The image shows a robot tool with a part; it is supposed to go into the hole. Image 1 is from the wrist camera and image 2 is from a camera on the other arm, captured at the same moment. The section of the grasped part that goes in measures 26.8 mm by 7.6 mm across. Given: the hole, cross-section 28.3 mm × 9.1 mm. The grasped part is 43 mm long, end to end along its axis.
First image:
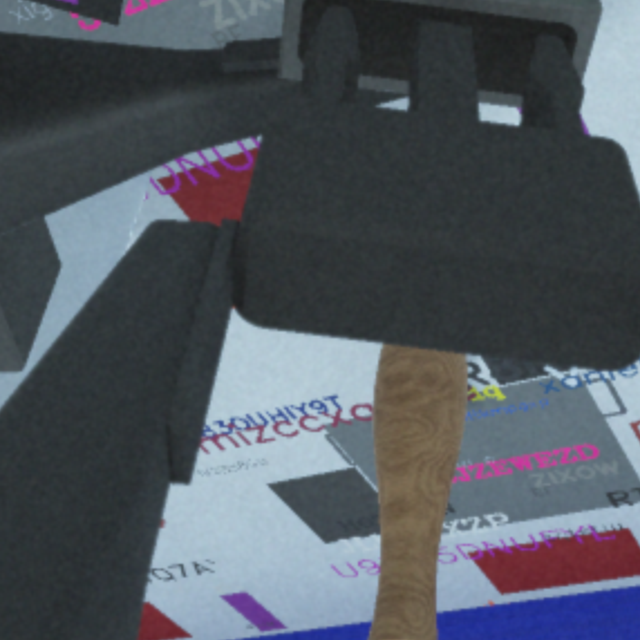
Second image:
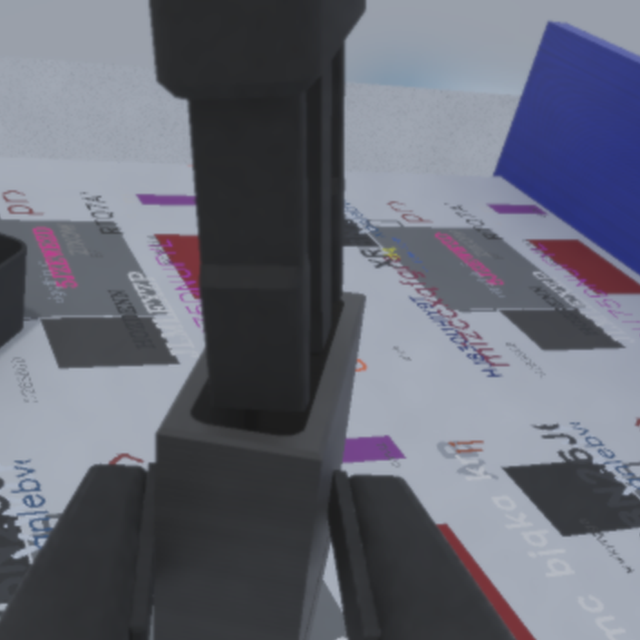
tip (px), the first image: (439, 55)
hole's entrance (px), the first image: (436, 46)
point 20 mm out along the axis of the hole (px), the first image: (437, 158)
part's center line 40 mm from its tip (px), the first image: (445, 276)
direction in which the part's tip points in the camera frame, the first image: [0.04, -0.54, 0.84]
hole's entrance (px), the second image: (276, 351)
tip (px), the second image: (283, 342)
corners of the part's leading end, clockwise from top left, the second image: (267, 289), (343, 290), (305, 412), (209, 406)
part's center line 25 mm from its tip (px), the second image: (274, 29)
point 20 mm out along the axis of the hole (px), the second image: (297, 111)
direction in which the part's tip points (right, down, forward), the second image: [0.08, 0.83, 0.55]
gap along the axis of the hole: 0.0007 m
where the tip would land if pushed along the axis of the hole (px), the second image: (283, 349)
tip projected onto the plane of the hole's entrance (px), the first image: (439, 51)
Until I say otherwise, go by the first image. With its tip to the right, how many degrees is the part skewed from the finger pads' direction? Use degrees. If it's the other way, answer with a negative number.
0
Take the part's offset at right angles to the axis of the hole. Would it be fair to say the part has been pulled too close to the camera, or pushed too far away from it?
pushed
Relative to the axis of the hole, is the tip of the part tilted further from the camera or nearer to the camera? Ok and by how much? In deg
further, 6°
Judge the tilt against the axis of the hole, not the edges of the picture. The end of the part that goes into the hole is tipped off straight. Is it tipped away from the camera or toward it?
away
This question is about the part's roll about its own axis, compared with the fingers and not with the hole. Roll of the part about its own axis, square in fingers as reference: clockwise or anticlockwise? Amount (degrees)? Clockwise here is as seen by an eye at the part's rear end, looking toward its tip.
clockwise, 5°
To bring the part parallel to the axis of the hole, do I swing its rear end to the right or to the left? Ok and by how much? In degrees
0°
